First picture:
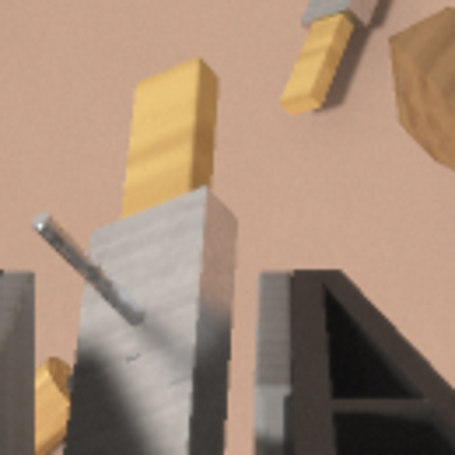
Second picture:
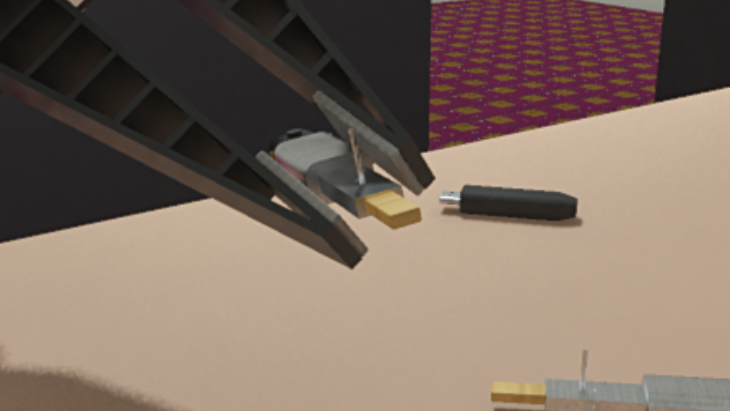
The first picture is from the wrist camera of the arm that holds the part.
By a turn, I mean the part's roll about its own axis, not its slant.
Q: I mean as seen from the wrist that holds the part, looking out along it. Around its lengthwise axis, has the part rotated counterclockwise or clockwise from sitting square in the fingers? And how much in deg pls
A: Counterclockwise, 32 deg

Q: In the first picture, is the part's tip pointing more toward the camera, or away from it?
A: Away
